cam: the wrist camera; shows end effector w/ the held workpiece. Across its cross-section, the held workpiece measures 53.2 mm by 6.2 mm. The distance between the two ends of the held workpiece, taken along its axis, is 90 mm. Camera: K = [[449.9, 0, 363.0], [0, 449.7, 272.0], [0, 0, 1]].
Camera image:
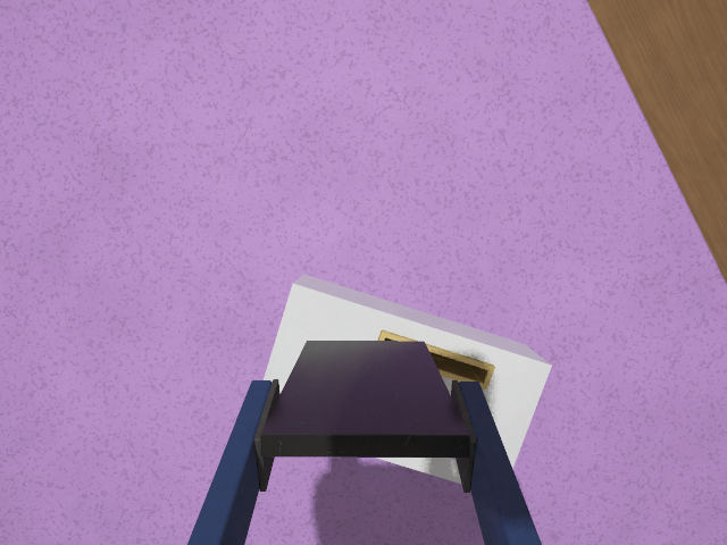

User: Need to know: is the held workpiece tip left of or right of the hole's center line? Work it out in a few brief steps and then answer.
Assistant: Tip at (365, 347), hole at (434, 360)
Gap along the axis ≈ 19.2 mm
Pushed straight in, it lands at (365, 336)
Its miss has a component of 60.6 px left
Scale that way ≈ 2.01 px/mm
Offset = 60.6 / 2.01 = 30.1 mm
=> left
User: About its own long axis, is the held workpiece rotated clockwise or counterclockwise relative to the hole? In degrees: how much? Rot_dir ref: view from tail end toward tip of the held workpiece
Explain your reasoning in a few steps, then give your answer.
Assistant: Across its tip, its midline runs from (306, 347) to (424, 347)
Matched to the hole, that would run from (309, 329) to (421, 364)
So it's rolled about 18° counterclockwise
=> 18 degrees counterclockwise
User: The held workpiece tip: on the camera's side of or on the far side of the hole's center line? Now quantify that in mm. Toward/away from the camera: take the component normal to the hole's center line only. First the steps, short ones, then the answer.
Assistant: Tip at (365, 347), hole at (434, 360)
Gap along the axis ≈ 19.2 mm
Pushed straight in, it lands at (365, 336)
Its miss has a component of 41.1 px towards the camera
Scale that way ≈ 1.95 px/mm
Offset = 41.1 / 1.95 = 21.1 mm
=> 21.1 mm to the camera's side
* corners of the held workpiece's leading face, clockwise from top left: (306, 340), (424, 340), (423, 354), (307, 353)
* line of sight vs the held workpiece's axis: 16 degrees
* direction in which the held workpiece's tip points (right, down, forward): [0.01, -0.11, 0.99]
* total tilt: 0 degrees
